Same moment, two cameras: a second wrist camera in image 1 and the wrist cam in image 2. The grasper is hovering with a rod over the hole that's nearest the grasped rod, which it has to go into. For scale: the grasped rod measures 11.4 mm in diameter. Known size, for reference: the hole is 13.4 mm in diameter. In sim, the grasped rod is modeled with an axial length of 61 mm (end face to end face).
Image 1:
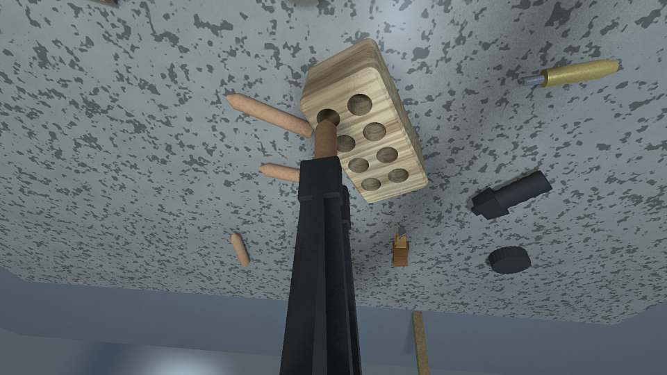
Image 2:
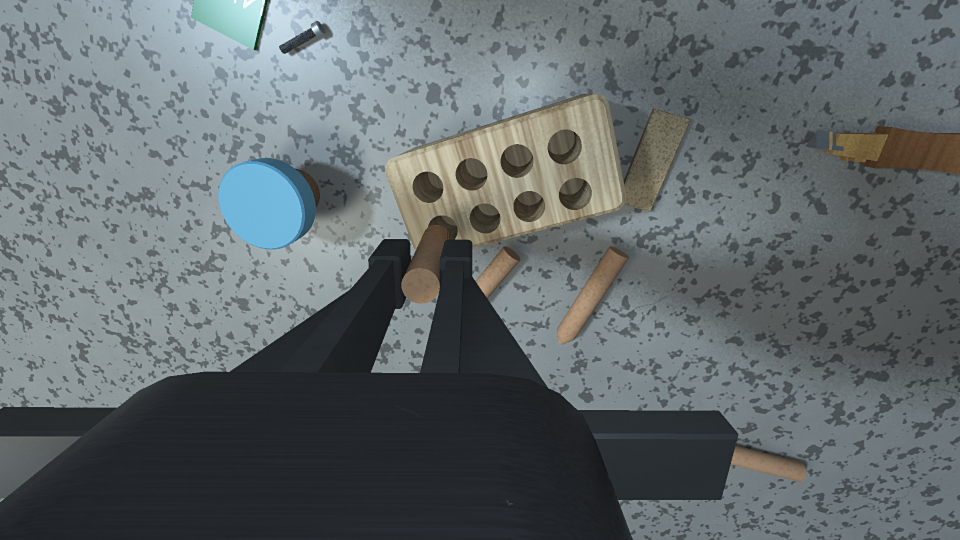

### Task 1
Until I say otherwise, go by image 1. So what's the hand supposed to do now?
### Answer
Swing the rod's rear end 5° left and 5° to the near side, pivoting on its tip. Move the rod 1.0 mm right and 1.1 mm to the far side. Then guide it straight in.
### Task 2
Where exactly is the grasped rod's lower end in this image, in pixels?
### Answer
(326, 121)
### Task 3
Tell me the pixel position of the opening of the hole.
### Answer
(328, 119)
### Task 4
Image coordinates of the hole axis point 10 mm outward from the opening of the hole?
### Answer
(326, 129)
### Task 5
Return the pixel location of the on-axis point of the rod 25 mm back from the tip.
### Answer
(325, 154)
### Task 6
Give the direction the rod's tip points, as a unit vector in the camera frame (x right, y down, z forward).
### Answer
[-0.01, -0.80, 0.60]
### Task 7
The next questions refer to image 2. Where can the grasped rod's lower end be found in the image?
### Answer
(437, 233)
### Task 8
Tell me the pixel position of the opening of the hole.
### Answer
(442, 230)
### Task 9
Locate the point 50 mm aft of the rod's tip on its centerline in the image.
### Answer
(424, 273)
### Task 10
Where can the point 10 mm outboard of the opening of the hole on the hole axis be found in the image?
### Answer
(438, 237)
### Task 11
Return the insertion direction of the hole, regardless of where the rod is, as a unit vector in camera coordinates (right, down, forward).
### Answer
[0.11, -0.38, 0.92]
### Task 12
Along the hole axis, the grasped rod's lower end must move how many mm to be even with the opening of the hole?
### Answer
4.2 mm
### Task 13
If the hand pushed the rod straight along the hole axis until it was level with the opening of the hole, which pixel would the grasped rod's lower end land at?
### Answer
(439, 231)
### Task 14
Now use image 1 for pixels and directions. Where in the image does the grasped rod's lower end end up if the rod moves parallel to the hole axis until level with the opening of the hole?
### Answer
(326, 117)
